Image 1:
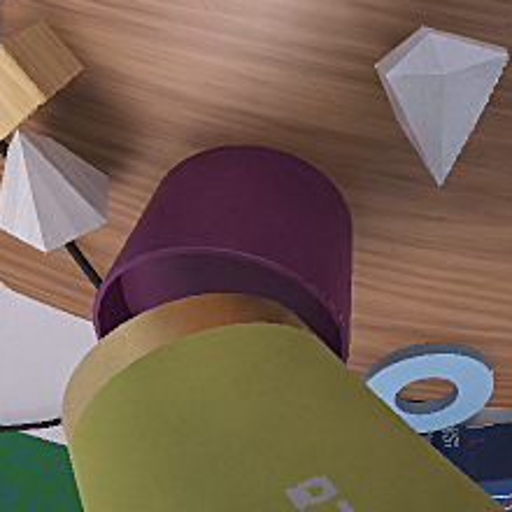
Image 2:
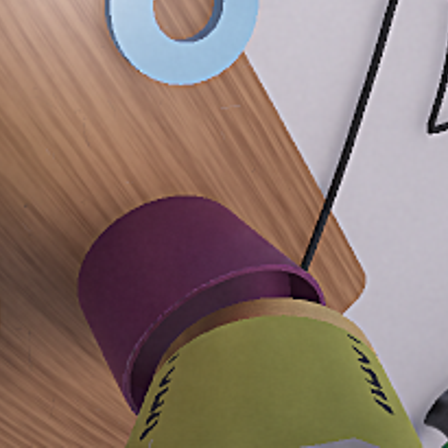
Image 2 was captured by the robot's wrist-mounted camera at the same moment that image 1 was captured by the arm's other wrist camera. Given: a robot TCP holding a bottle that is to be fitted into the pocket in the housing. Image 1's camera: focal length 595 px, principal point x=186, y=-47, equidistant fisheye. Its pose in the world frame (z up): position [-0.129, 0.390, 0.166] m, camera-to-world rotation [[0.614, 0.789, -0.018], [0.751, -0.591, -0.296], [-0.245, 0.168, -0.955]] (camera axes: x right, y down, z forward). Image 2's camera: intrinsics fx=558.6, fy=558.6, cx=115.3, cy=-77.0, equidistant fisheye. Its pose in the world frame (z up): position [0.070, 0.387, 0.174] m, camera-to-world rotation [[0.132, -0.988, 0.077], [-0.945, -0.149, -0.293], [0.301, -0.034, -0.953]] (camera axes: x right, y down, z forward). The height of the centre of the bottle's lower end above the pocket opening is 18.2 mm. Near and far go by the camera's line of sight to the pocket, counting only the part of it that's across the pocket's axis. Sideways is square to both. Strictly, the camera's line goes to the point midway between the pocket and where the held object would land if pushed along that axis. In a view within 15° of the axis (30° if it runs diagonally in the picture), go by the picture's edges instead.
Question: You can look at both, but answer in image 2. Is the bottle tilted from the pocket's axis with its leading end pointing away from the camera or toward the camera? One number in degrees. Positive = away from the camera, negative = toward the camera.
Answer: 30
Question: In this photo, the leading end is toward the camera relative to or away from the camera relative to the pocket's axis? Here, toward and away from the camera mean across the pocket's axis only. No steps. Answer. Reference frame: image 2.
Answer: Away
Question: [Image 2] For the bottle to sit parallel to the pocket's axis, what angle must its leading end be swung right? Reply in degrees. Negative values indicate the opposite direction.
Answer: -17
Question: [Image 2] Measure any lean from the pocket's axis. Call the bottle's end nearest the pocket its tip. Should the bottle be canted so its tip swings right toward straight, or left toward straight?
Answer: Left
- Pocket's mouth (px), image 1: x=216, y=346
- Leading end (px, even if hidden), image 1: x=193, y=395
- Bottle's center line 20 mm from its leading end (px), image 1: x=223, y=446
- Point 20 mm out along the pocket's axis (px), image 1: x=198, y=401
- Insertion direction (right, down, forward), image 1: [0.24, -0.17, 0.95]
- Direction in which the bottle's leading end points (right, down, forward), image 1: [-0.31, 0.01, 0.95]
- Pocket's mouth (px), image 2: x=232, y=356
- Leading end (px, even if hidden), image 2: x=265, y=391
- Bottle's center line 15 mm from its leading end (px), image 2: x=266, y=417
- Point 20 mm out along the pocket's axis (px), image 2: x=265, y=394
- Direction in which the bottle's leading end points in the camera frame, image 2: [0.22, 0.30, 0.93]
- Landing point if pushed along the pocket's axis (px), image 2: x=236, y=357
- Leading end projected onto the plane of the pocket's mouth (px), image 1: x=209, y=345
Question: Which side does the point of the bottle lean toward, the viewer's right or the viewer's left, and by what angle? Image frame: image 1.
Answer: The viewer's left, 30°
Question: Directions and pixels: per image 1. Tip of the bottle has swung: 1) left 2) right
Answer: 1
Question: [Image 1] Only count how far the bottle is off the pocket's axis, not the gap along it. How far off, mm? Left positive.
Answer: 2 mm
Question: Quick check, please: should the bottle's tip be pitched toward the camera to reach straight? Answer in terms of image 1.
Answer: Yes
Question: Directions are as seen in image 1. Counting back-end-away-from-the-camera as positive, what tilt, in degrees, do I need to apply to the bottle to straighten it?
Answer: 18 degrees
